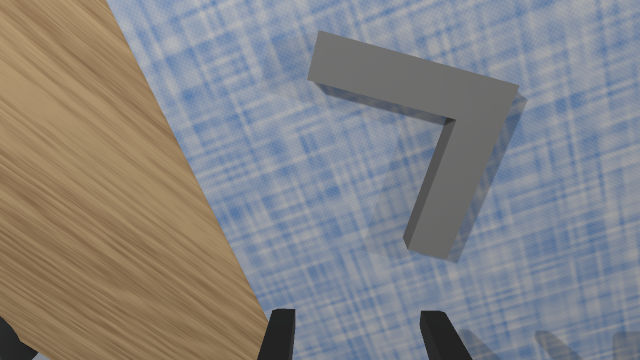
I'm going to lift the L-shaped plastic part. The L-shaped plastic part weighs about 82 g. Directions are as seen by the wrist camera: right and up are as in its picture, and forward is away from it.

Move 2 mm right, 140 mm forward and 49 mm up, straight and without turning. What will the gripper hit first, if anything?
The table

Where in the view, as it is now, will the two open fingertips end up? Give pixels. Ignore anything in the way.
(312, 168) and (369, 168)

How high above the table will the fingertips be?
-8 mm

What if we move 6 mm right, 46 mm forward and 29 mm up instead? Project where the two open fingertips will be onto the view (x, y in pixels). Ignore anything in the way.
(315, 209) and (405, 210)

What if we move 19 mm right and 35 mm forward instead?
(350, 285) and (447, 286)

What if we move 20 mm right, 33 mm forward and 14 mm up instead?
(352, 249) and (450, 250)

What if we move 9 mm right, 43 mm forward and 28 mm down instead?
(323, 346) and (415, 347)
